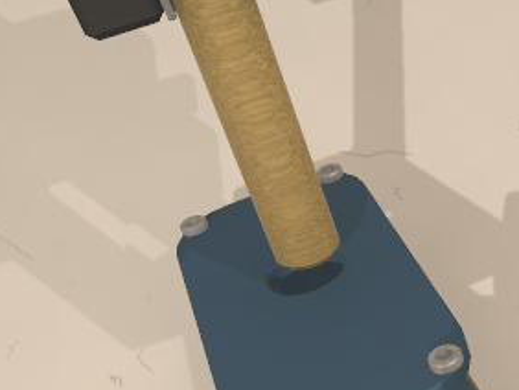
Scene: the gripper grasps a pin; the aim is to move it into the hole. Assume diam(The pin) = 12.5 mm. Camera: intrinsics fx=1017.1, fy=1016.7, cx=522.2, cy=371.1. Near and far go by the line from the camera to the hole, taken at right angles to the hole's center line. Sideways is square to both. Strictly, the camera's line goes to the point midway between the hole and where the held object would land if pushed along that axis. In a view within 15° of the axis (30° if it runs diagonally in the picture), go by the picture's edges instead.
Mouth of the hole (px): [305, 269]
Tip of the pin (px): [310, 255]
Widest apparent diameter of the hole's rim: 80 px
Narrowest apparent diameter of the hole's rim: 41 px
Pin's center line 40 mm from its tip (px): [233, 51]
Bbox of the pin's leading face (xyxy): [286, 241, 334, 269]
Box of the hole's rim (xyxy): [267, 246, 344, 293]
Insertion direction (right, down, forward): [0.20, 0.74, 0.64]
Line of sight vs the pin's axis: 62°
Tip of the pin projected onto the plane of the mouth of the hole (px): [318, 276]

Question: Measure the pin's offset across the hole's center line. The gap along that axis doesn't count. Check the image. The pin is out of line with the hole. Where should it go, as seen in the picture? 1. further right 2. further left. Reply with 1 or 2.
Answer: 2

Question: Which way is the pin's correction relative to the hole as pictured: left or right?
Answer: Left

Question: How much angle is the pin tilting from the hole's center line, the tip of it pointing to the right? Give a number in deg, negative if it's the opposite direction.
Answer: -1

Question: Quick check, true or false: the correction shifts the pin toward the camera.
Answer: False

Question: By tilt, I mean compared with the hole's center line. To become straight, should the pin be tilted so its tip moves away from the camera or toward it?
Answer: It should be tilted so its tip moves away from the camera.

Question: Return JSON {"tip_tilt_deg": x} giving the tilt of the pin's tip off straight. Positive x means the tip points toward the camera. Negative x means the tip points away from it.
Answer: {"tip_tilt_deg": 2}
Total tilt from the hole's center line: 2°
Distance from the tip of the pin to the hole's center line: 4.4 mm
